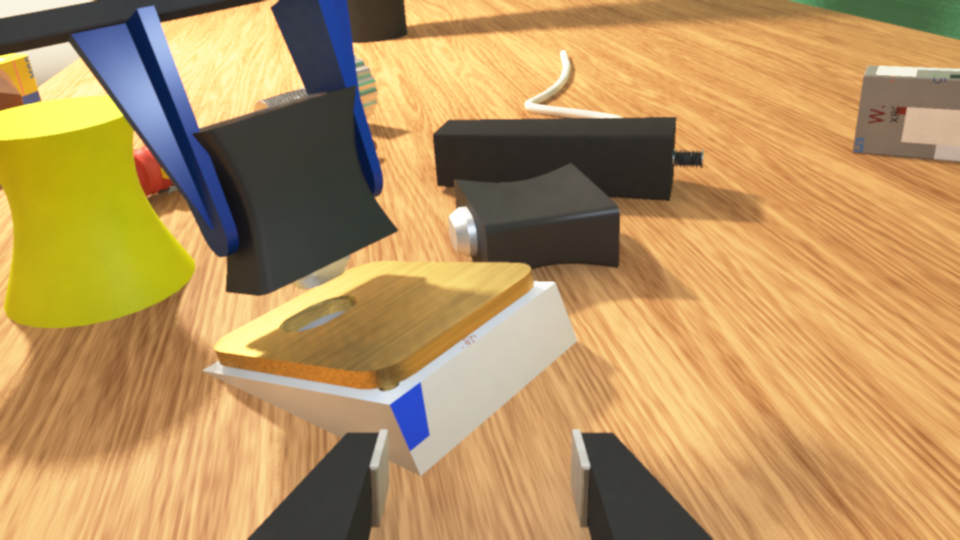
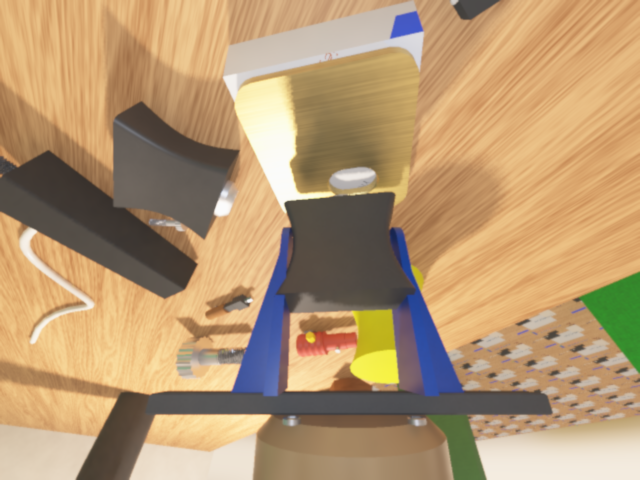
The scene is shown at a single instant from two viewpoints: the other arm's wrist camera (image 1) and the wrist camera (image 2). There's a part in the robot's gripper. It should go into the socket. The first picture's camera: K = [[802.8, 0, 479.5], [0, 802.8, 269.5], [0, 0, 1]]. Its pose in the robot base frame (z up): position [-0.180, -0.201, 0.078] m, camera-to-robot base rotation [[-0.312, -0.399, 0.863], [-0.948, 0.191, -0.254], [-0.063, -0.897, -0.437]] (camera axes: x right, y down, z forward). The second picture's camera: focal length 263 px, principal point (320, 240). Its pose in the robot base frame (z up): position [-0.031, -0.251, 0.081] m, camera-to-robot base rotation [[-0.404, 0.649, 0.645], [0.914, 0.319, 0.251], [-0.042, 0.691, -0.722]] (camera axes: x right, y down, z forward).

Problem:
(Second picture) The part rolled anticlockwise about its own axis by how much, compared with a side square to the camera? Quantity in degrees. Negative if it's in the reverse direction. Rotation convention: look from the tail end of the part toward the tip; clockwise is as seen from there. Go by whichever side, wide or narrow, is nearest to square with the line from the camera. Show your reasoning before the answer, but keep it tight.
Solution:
Across its tip, its midline runs from (323, 203) to (354, 200)
Square to the camera, that would run from (323, 203) to (354, 201)
So it's rolled about 2° anticlockwise
Answer: 2
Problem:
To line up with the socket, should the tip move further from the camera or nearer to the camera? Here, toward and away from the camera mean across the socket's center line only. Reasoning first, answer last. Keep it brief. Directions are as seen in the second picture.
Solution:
The second picture: tip at (338, 202), socket at (352, 182)
The first picture: tip at (321, 279), socket at (318, 313)
Let g be the gap along the axis, d the offset away from the second picture's camera, and s the offset to the right in the second picture
s ≈ -7.4 mm
In the second picture it looks 8.2 mm out along the axis: 0.7 g + 0.71 d + 0.03 s = 8.2
In the first picture it looks 9.2 mm out along the axis: 0.95 g + 0.25 d - 0.16 s = 9.2
Solving: g = 7.2 mm, d = 4.8 mm
Answer: nearer
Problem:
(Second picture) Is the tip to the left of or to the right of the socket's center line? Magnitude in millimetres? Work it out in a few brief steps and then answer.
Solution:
Tip at (338, 202), socket at (352, 182)
Gap along the axis ≈ 7.2 mm
Pushed straight in, it lands at (338, 191)
Its miss has a component of 15.1 px to the left
Scale that way ≈ 2.04 px/mm
Offset = 15.1 / 2.04 = 7.4 mm
Answer: 7.4 mm left
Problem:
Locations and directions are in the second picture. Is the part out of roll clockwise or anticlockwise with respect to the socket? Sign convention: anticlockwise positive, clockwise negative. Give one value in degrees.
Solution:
-4
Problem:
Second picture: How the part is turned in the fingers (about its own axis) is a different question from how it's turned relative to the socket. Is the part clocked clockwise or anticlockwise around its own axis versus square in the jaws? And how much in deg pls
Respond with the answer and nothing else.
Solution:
7 degrees anticlockwise
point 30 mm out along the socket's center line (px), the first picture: (286, 213)
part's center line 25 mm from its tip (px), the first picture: (295, 198)
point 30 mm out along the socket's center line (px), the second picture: (357, 233)
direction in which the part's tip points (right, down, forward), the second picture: [0.00, -0.84, 0.55]
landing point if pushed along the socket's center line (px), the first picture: (328, 301)
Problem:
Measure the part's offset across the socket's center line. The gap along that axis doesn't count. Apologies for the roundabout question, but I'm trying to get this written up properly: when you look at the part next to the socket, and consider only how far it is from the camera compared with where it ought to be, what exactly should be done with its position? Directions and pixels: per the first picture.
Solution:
Move it closer to the camera
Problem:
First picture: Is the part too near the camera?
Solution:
No
